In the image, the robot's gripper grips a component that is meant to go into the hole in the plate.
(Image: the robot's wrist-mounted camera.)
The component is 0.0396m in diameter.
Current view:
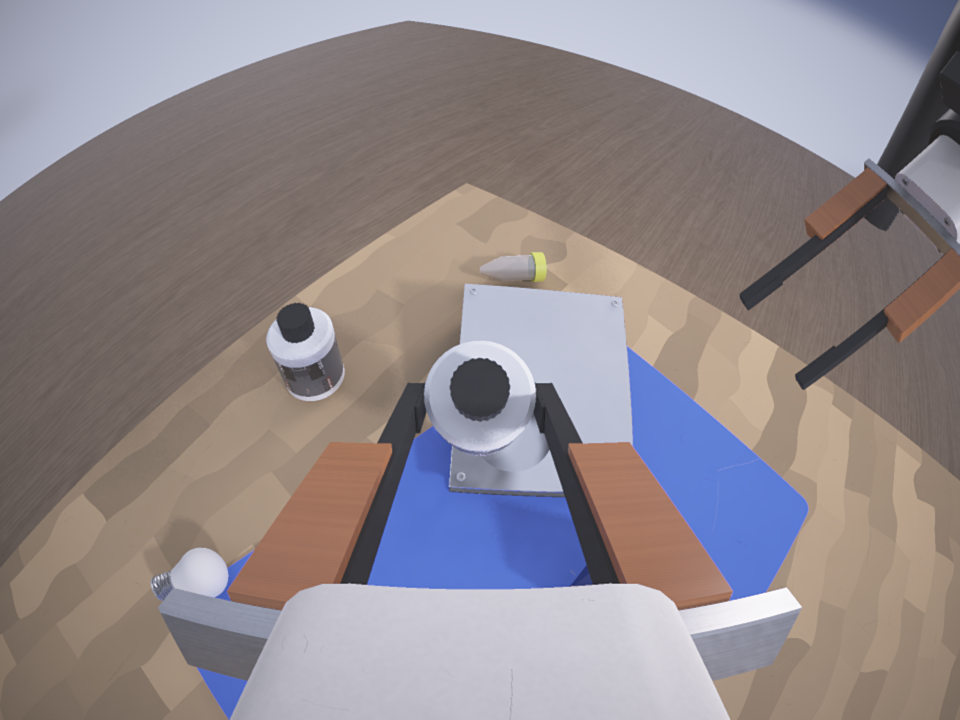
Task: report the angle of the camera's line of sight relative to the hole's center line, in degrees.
16.0°
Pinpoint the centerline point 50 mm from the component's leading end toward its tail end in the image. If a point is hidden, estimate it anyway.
[480, 390]
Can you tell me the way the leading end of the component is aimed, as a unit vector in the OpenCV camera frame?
[0.00, 0.25, 0.97]
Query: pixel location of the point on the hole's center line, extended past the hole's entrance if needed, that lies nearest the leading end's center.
[522, 411]
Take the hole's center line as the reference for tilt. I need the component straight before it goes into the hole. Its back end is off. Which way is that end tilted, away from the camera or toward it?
Toward the camera.
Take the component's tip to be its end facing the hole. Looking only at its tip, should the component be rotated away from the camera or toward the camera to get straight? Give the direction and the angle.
Toward the camera, 9.4°
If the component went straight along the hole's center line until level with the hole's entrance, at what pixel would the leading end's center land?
[476, 430]
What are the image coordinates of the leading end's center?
[480, 411]
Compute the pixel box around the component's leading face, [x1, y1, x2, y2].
[440, 372, 519, 451]
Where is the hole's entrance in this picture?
[513, 431]
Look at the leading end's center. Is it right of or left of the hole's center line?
left
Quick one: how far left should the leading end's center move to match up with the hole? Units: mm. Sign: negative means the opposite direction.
-18.0
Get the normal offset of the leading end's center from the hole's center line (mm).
18.9 mm
